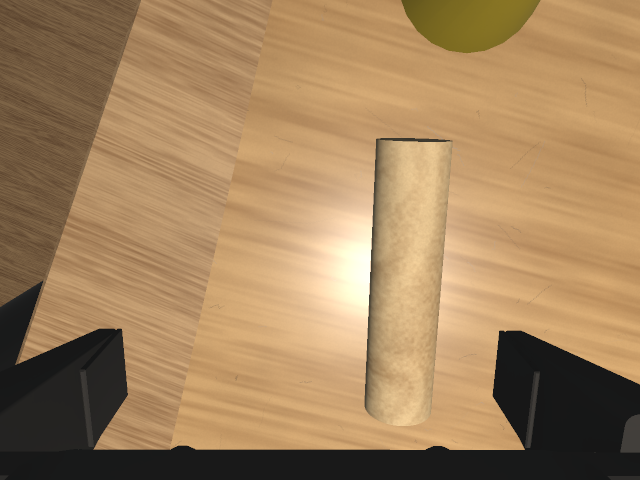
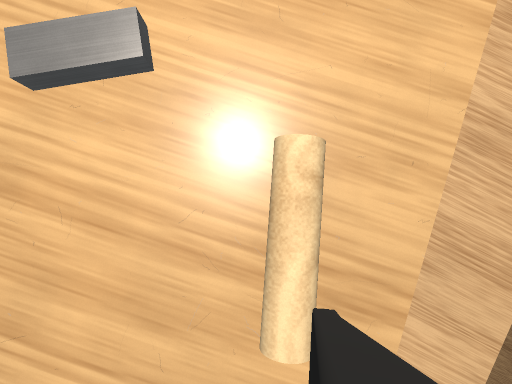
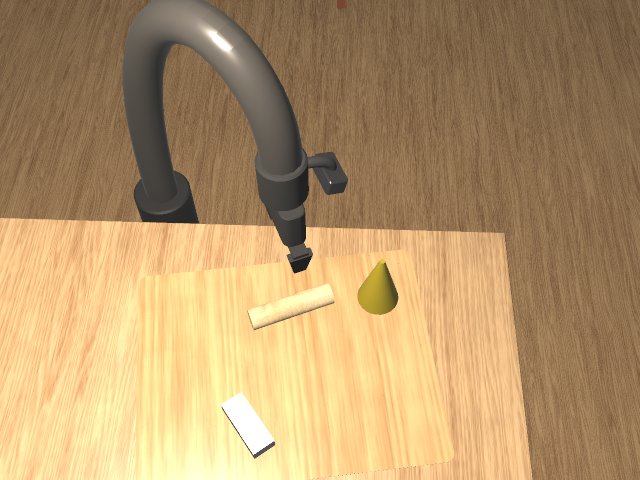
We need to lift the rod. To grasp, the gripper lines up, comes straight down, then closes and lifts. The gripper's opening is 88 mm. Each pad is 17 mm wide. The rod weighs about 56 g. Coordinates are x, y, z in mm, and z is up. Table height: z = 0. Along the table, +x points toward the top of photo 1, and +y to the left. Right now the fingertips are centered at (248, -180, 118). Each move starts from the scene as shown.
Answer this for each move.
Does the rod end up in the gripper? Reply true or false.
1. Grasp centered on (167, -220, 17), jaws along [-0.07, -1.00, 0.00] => true
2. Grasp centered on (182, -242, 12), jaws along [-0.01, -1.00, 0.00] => true
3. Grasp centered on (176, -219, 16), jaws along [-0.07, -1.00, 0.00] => true
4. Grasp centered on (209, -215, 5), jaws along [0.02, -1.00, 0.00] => true
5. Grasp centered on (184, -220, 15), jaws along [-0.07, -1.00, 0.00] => true
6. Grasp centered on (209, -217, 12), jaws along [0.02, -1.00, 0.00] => true
